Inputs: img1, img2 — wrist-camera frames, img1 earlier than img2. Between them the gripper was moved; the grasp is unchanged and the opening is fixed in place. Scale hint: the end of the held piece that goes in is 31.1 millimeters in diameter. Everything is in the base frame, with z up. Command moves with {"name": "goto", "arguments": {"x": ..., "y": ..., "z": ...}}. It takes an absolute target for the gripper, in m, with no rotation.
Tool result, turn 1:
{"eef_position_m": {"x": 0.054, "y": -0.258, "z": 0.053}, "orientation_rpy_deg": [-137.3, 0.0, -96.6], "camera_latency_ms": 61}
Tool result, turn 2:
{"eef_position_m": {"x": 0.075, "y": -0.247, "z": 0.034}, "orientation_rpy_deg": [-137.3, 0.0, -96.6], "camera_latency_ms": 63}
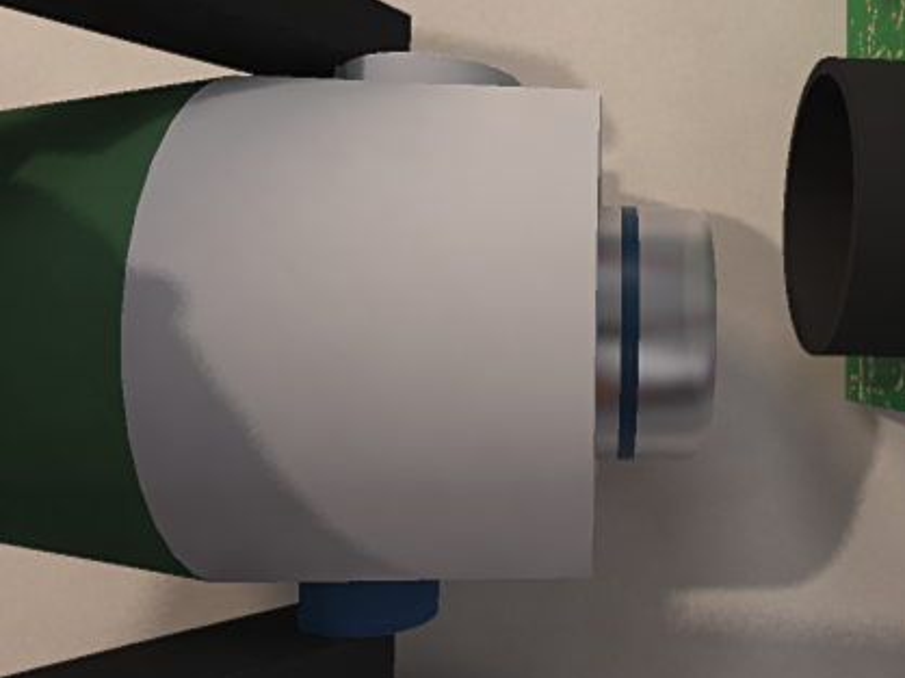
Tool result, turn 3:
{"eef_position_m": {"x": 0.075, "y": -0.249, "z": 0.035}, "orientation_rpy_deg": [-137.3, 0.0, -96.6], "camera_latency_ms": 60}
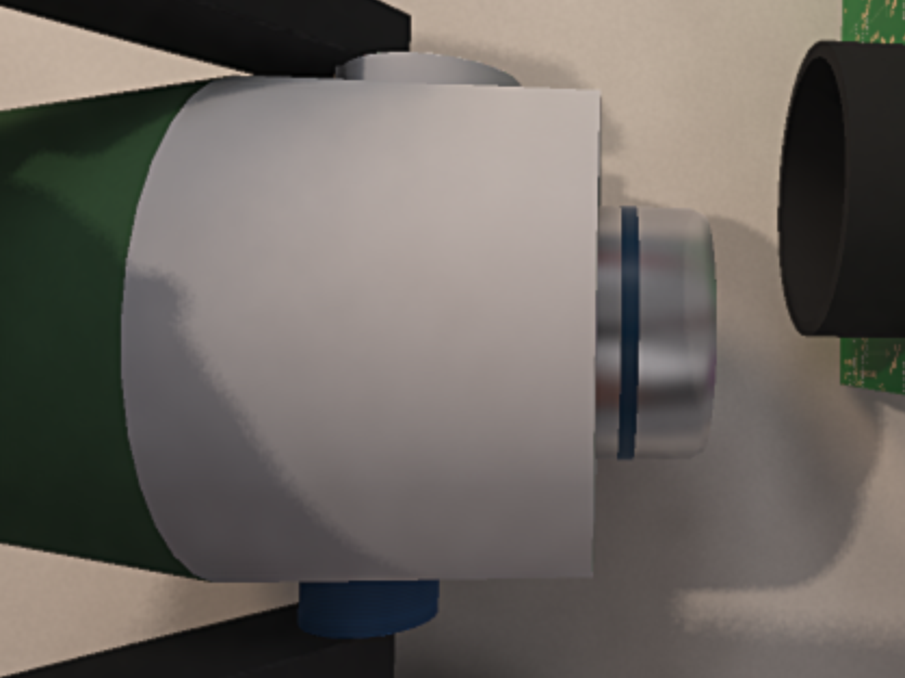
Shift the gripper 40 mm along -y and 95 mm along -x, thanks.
{"name": "goto", "arguments": {"x": -0.020, "y": -0.289, "z": 0.035}}
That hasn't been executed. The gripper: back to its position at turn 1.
{"name": "goto", "arguments": {"x": 0.054, "y": -0.258, "z": 0.053}}
